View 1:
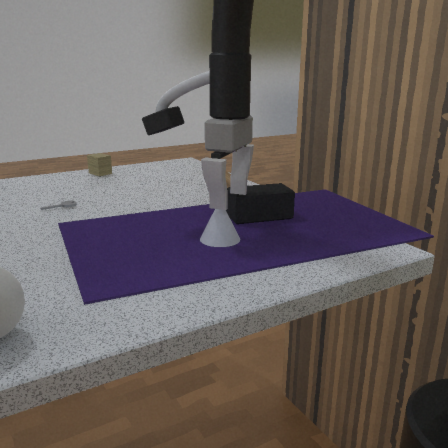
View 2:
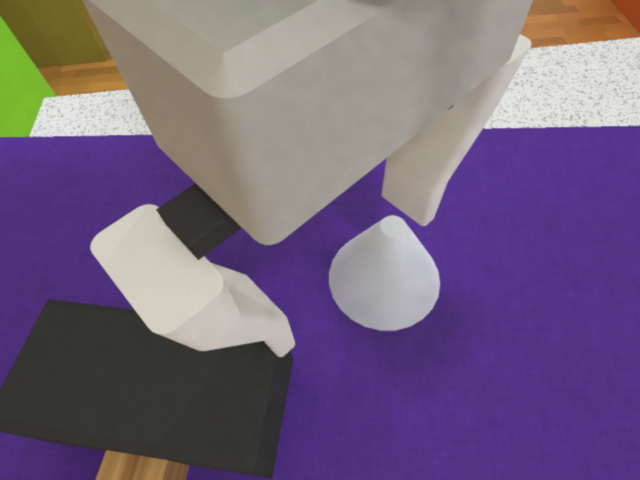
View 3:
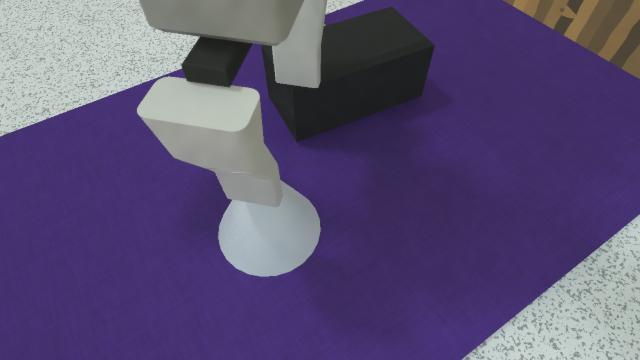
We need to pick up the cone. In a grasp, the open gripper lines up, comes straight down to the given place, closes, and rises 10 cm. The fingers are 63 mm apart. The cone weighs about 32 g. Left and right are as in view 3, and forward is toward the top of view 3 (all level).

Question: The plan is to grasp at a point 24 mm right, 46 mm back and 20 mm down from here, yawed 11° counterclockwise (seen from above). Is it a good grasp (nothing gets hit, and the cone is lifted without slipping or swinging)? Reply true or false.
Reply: false
